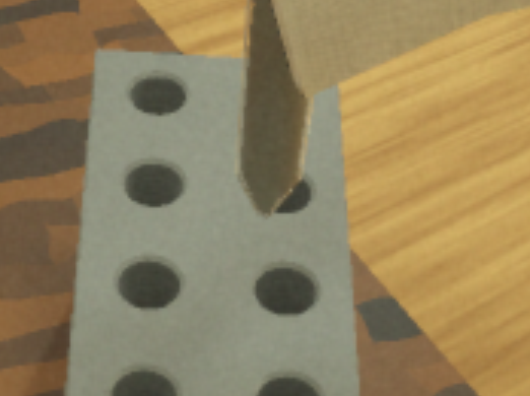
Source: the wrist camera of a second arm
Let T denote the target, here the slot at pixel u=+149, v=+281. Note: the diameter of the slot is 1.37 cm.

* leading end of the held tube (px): (264, 211)
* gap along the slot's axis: 27.8 mm
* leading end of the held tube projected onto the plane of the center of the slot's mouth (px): (250, 305)
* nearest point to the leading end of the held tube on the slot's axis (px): (151, 185)
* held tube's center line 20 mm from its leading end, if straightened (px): (276, 129)
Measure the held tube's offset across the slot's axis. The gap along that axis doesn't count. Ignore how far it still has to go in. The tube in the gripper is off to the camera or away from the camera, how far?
To the camera, 4.1 mm.
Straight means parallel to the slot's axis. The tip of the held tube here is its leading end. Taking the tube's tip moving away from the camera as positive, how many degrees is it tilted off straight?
3.2°
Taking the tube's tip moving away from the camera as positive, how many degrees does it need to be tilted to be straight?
-3.2°
